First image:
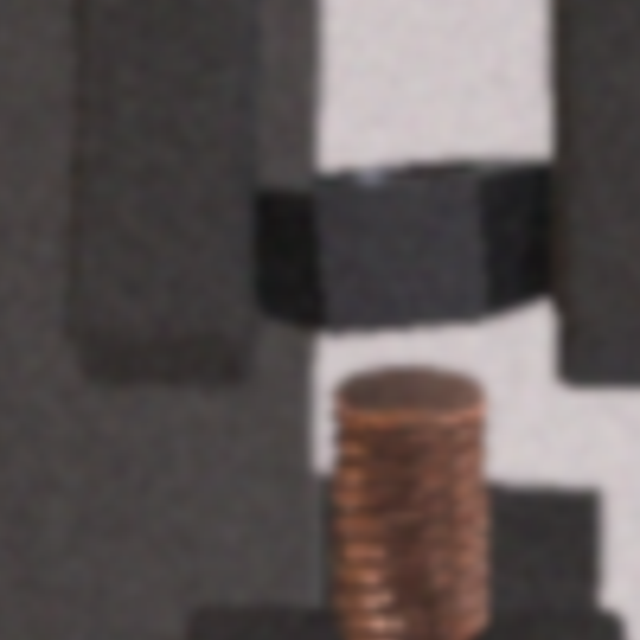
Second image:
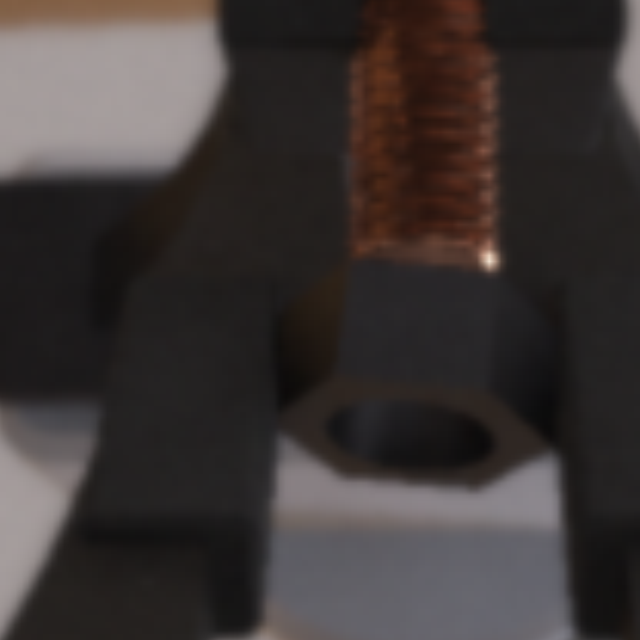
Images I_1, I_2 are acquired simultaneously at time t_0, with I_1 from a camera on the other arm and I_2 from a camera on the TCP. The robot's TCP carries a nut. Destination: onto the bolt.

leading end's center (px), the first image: [410, 313]

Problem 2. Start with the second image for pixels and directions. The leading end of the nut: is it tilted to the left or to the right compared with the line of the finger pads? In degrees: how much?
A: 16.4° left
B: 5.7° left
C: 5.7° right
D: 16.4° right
C
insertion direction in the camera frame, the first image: [-0.01, 0.90, 0.43]
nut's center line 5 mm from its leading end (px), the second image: [413, 404]

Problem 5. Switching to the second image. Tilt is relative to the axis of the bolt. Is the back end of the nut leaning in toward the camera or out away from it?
toward

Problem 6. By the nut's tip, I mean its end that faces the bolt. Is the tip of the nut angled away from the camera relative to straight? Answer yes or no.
yes

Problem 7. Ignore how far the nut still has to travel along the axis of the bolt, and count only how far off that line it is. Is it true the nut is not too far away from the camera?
Yes

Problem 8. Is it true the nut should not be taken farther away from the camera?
No
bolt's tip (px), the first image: [409, 388]
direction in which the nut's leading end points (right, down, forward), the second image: [0.10, -0.89, 0.45]
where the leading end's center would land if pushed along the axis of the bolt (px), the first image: [410, 377]
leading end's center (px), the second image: [423, 318]

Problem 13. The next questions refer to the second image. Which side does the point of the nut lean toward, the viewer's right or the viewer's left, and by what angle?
The viewer's right, 5.7°

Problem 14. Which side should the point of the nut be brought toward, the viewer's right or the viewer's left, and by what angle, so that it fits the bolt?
The viewer's left, 5.7°
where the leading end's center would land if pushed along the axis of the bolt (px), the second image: [423, 258]
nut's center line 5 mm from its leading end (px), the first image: [400, 210]
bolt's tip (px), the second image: [422, 268]
